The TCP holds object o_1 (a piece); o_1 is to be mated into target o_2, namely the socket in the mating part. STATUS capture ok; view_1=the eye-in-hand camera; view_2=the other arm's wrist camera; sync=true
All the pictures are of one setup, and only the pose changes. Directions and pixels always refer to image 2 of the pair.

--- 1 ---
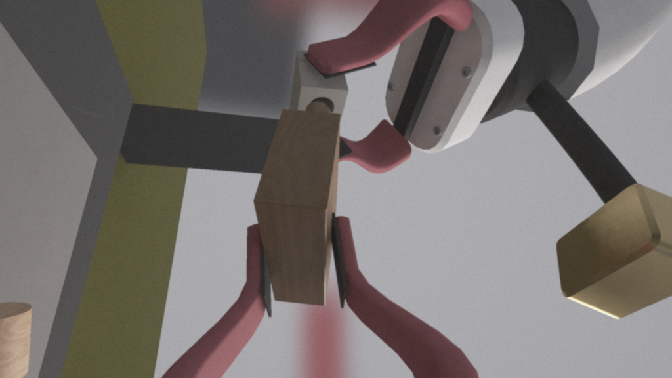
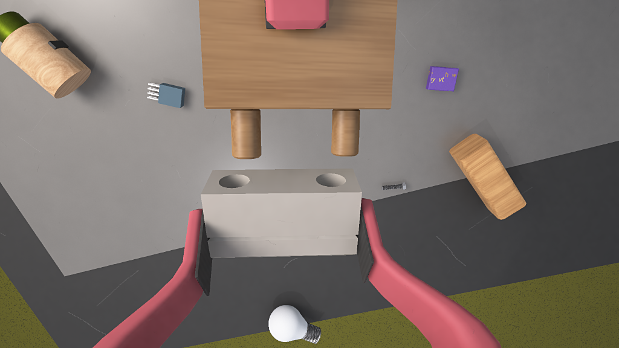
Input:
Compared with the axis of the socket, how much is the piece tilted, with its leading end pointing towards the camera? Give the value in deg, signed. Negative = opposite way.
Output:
13

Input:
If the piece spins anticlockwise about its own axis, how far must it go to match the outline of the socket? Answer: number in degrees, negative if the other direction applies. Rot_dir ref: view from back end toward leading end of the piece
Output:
-10

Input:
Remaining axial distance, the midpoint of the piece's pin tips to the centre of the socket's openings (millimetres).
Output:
8.1 mm

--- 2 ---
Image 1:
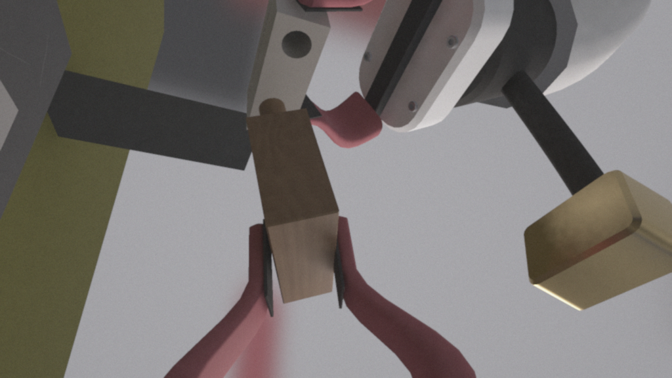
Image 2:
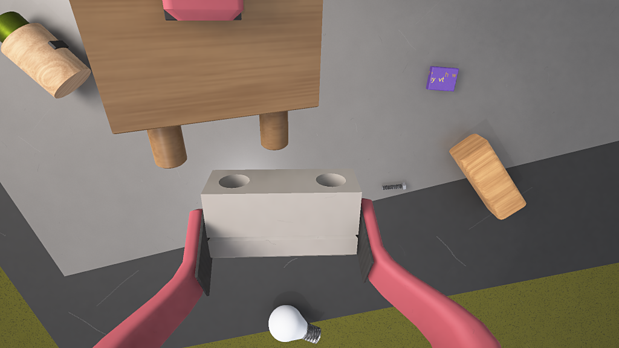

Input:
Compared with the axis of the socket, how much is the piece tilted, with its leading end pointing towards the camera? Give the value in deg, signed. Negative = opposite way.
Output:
-8

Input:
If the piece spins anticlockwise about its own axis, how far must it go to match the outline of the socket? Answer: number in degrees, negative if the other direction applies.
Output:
-19

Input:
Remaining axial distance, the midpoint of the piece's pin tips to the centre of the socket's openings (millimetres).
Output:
9.8 mm

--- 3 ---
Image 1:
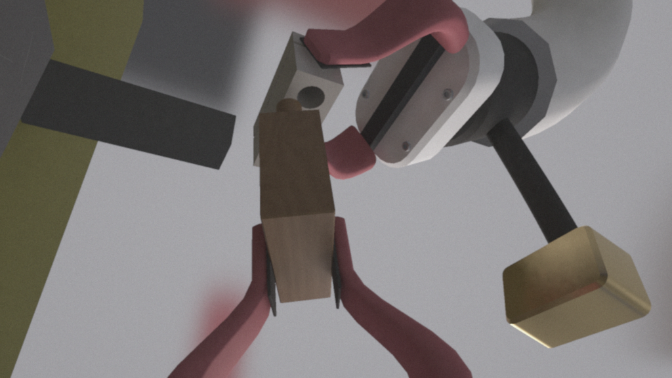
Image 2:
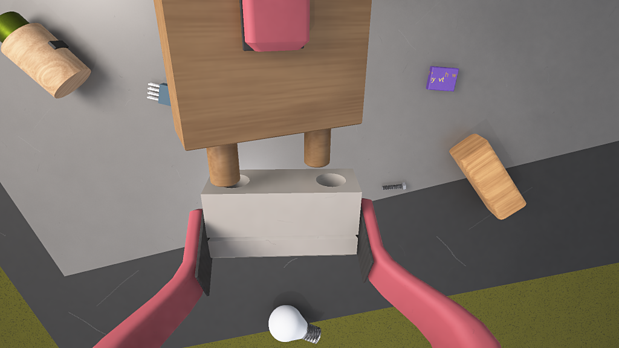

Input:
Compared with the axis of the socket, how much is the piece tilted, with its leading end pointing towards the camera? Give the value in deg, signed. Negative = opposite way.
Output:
0

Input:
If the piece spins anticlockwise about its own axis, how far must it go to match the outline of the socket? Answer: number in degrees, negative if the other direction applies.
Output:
-25

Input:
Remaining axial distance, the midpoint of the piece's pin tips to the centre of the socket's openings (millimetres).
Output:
2.9 mm

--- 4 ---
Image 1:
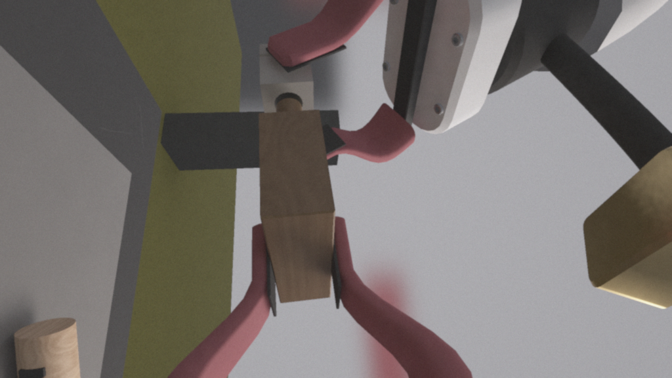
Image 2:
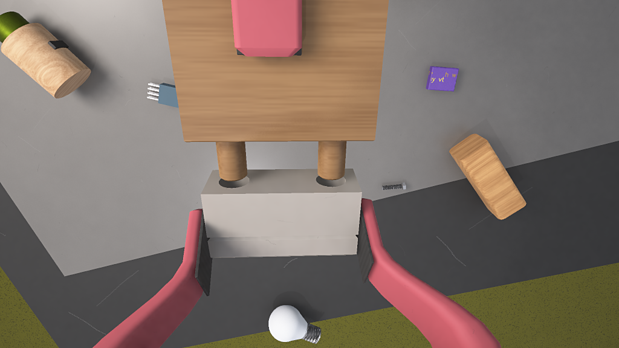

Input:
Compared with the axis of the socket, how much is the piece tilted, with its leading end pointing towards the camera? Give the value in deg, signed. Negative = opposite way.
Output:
0

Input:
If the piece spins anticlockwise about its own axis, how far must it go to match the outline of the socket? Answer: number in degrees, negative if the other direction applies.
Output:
0

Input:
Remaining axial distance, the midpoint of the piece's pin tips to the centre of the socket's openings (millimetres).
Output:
1.7 mm

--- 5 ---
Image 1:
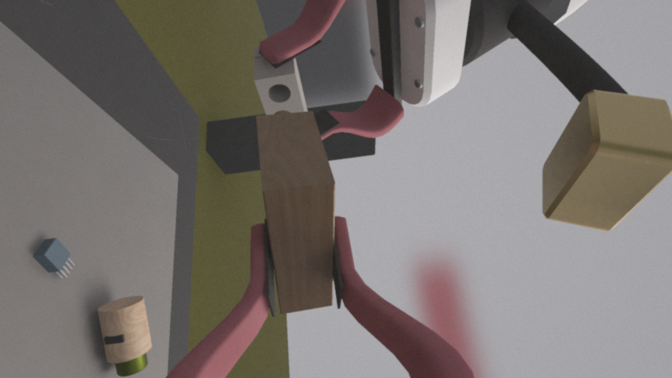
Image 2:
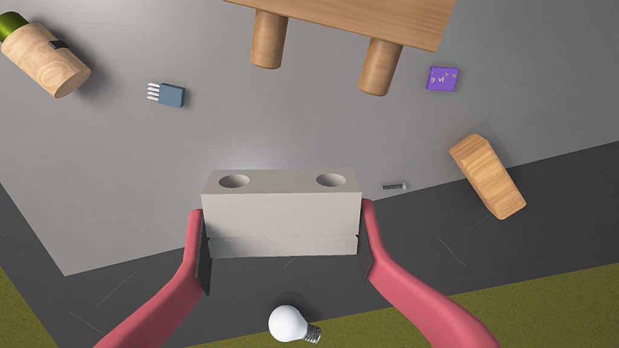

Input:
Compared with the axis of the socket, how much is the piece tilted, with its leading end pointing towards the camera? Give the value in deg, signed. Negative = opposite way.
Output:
-5

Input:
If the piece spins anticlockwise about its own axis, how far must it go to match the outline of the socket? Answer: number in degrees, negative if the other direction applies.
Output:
10

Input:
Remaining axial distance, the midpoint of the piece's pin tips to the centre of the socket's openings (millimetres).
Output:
31.0 mm

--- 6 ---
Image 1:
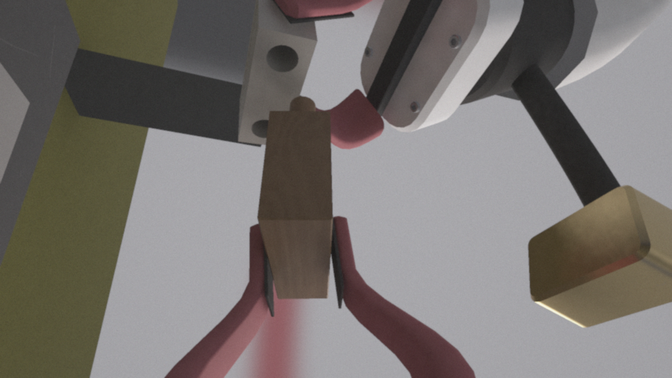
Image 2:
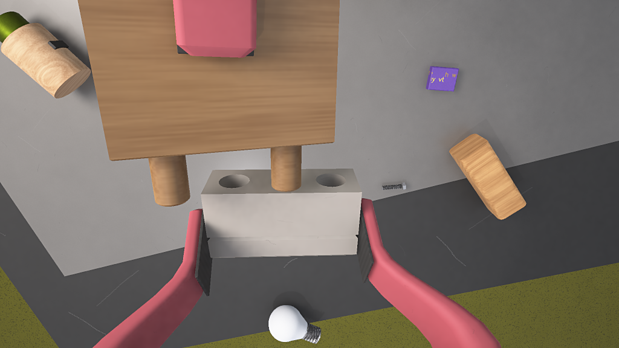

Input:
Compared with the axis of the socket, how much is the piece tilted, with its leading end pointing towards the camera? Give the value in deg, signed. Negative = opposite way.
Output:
5

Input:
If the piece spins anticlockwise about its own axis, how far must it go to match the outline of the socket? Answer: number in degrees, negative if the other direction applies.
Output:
-16

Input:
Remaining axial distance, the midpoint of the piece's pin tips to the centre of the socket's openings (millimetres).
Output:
3.2 mm
